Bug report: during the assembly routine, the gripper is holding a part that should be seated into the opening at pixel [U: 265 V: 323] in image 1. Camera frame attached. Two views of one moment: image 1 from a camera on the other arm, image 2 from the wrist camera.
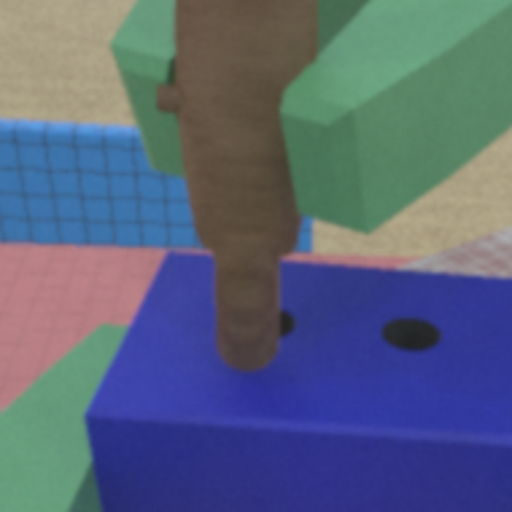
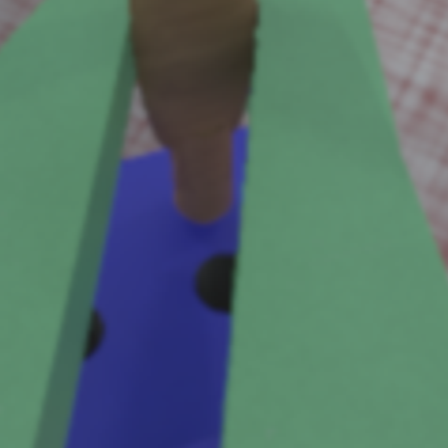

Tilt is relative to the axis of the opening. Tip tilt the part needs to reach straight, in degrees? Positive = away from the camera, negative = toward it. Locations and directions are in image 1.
-4°
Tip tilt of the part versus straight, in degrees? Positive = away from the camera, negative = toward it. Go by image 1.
+4°
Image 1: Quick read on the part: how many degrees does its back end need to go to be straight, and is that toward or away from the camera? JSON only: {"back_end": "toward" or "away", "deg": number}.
{"back_end": "away", "deg": 4}
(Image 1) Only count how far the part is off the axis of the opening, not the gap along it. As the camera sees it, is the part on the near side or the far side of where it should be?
the near side
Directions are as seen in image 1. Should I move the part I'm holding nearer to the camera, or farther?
I should move it farther.
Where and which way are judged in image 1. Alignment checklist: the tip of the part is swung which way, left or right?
left
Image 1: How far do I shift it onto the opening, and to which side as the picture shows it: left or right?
2.1 mm to the right
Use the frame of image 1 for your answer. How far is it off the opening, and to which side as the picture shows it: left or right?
2.1 mm to the left
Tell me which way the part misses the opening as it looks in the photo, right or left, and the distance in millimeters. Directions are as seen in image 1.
Left, 2.1 millimeters
